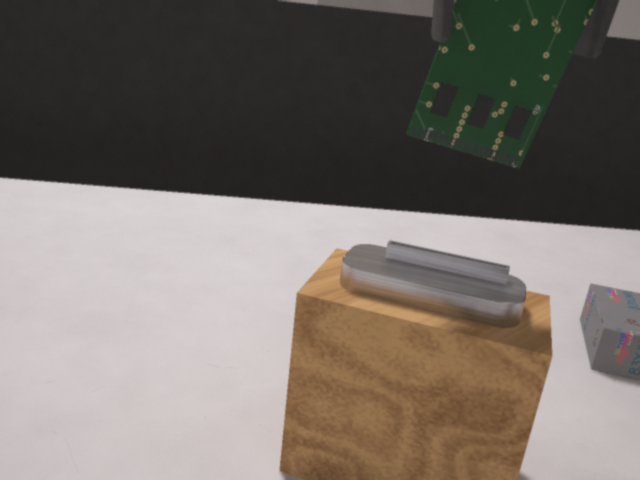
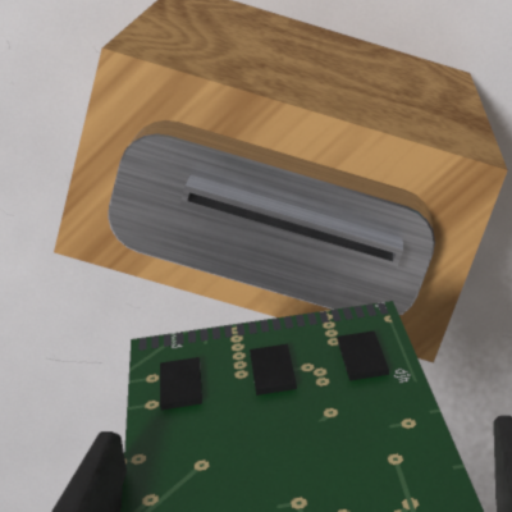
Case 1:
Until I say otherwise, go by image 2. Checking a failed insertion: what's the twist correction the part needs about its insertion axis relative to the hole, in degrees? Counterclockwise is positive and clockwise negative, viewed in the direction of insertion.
-21°

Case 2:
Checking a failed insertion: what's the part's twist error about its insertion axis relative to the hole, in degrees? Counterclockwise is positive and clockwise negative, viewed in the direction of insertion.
21°

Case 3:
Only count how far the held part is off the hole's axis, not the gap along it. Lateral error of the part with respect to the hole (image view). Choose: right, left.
Left

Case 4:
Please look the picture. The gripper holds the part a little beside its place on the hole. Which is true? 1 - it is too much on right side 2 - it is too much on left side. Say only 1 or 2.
2

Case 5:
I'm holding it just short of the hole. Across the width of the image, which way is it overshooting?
To the left.

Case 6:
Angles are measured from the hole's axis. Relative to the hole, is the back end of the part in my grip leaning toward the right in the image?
Yes

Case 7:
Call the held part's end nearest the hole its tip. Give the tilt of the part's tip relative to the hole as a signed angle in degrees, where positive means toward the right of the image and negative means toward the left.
-12°
